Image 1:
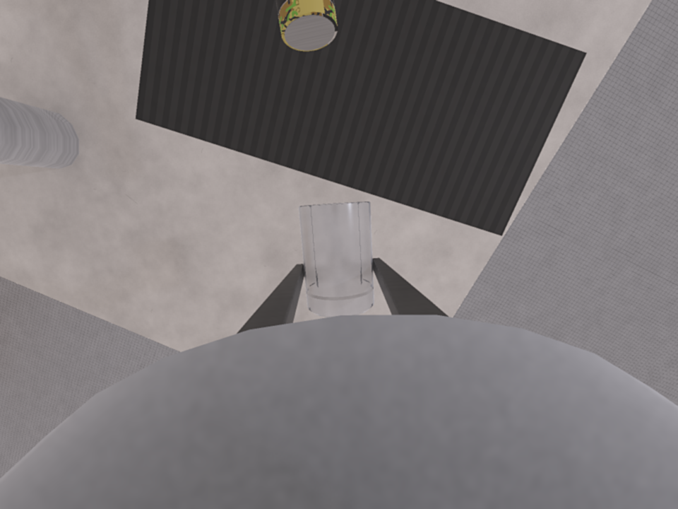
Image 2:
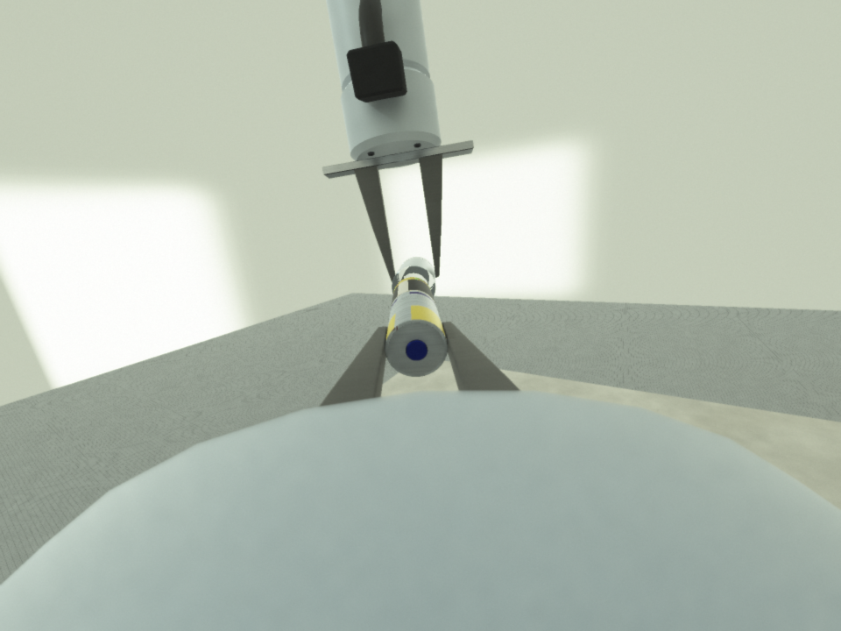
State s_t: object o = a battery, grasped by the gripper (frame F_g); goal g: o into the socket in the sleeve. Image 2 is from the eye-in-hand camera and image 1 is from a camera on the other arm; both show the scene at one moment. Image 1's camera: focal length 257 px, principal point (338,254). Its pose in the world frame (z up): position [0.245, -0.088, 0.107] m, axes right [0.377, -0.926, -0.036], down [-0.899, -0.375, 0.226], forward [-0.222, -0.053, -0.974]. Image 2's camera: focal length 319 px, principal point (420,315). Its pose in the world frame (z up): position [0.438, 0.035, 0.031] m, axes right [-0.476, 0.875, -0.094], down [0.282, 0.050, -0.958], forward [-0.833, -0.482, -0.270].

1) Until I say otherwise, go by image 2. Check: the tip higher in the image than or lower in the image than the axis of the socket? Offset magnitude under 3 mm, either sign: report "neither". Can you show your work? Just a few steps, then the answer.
Tip at (412,296), socket at (413,288)
Gap along the axis ≈ 62.4 mm
Pushed straight in, it lands at (418,273)
Its miss has a component of 14.4 px up in the image
Scale that way ≈ 1.34 px/mm
Offset = 14.4 / 1.34 = 10.7 mm
Final answer: Higher
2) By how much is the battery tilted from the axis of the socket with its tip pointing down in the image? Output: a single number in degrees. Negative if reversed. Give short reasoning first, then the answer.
Tip at (412,296)
50 mm back along its center line: (414,328)
If it were straight, that would be at (404,329)
The difference has a component of 0.7 px up in the image
At about 2.38 px/mm, that's 0.7 / 2.38 = 0.3 mm
Its back end leans asin(0.3 / 50) = 0° that way
Final answer: 0
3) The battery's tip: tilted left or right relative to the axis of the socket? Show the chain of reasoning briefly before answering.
Tip at (412,296)
50 mm back along its center line: (414,328)
If it were straight, that would be at (404,329)
The difference has a component of 10.8 px right
At about 2.54 px/mm, that's 10.8 / 2.54 = 4.3 mm
Its back end leans asin(4.3 / 50) = 5° that way, so its tip points left
Final answer: Left
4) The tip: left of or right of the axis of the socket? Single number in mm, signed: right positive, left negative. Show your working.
Tip at (412,296), socket at (413,288)
Gap along the axis ≈ 62.4 mm
Pushed straight in, it lands at (418,273)
Its miss has a component of 4.7 px right
Scale that way ≈ 1.37 px/mm
Offset = 4.7 / 1.37 = 3.4 mm
Final answer: 3.4
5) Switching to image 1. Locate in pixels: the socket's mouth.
(334,203)
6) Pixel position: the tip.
(309,34)
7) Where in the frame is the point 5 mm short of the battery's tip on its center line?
(307,19)
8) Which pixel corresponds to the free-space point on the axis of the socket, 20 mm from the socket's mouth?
(331,157)
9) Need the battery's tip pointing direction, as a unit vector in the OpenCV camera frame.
[0.15, 0.97, 0.17]
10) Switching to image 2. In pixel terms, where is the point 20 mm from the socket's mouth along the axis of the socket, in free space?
(411,294)
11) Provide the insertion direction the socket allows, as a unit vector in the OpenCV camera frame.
[0.04, -0.32, 0.95]
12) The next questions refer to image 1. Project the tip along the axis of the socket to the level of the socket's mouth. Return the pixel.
(322,204)
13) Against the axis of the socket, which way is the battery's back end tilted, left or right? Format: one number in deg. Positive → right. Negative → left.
-5
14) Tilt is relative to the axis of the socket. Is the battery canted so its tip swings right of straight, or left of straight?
Right
